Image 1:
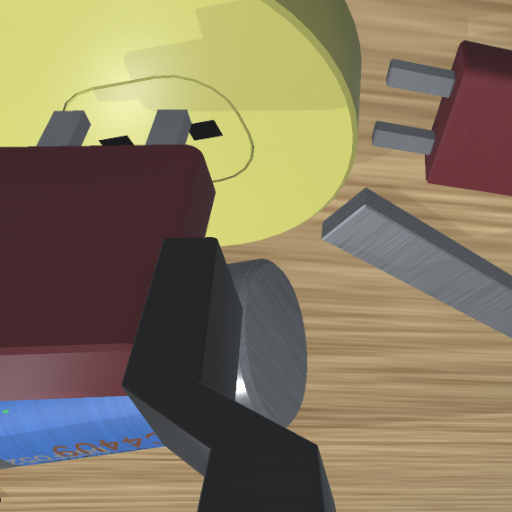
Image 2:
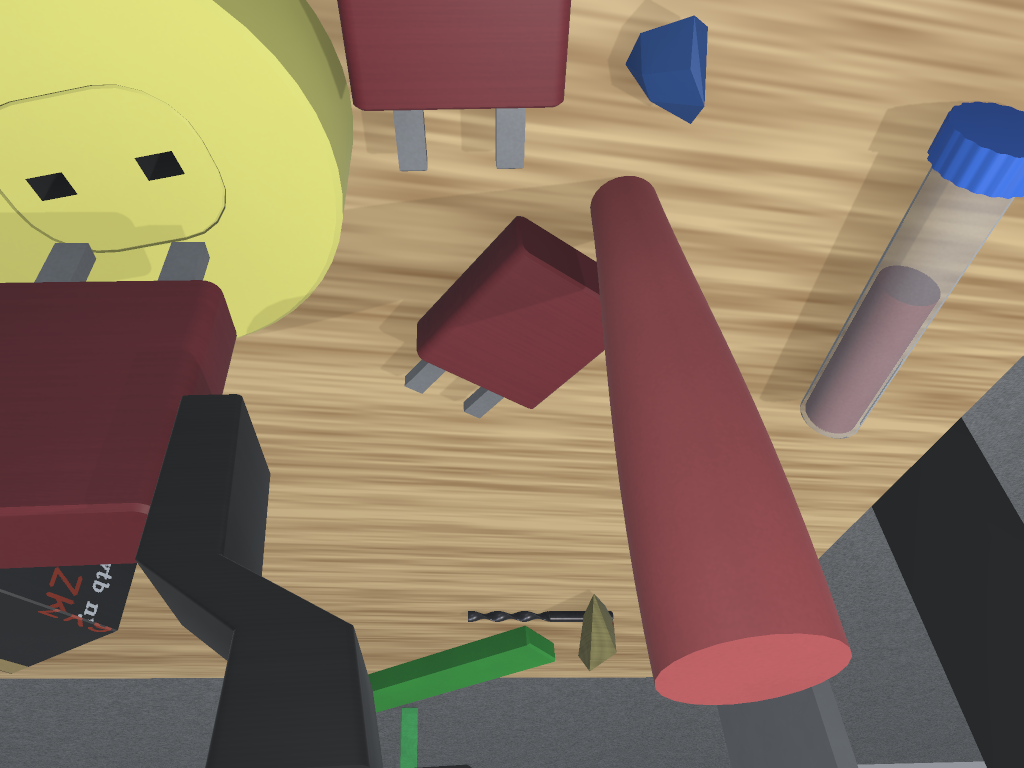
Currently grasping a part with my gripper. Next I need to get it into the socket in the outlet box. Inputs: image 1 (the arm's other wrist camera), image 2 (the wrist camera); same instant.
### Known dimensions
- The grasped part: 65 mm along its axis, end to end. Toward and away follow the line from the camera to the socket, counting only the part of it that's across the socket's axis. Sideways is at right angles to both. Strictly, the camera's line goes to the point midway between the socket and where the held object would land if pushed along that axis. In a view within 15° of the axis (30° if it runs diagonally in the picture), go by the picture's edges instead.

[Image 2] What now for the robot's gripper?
Turn the part 12° anticlockwise, as seen from its rear end. Shift the part 9.5 mm to the left and 8.3 mm toward the viewer. Then push it straight in.

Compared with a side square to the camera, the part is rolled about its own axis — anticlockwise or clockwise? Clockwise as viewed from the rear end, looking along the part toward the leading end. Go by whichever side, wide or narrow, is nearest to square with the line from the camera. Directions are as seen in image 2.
Anticlockwise
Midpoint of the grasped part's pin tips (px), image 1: (124, 115)
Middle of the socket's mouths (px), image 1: (161, 138)
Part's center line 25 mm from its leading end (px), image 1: (91, 196)
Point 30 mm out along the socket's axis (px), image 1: (129, 231)
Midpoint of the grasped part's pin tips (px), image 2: (134, 248)
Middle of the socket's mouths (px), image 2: (105, 176)
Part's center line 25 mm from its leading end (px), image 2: (96, 339)
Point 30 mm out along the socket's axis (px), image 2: (52, 281)
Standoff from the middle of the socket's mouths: 6.5 mm
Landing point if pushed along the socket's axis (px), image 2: (142, 228)
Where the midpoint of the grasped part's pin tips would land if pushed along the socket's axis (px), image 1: (132, 97)

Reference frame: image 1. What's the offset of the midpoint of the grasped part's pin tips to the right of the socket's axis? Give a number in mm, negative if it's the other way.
-8.7

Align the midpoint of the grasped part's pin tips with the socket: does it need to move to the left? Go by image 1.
No
